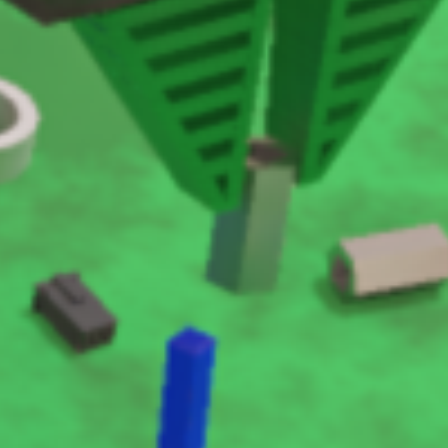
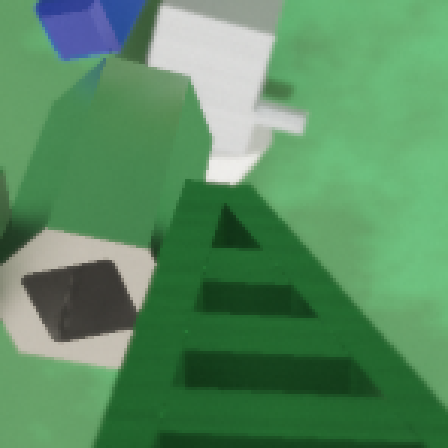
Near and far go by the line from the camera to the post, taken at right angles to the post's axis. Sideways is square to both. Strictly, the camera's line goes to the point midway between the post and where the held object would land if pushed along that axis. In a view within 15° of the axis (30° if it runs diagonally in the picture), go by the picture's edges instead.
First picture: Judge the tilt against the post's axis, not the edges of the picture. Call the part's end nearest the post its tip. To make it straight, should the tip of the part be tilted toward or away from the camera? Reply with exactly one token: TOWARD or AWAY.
AWAY
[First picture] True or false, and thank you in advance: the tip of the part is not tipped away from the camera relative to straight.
True
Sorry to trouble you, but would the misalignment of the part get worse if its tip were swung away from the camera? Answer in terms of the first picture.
No
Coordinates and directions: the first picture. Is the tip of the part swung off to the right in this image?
No.
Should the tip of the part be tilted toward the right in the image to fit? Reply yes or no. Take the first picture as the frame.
yes
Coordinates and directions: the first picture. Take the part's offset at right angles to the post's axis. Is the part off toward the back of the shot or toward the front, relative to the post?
Toward the back
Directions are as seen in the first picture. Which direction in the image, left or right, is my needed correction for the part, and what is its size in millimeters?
Left, 7.1 mm
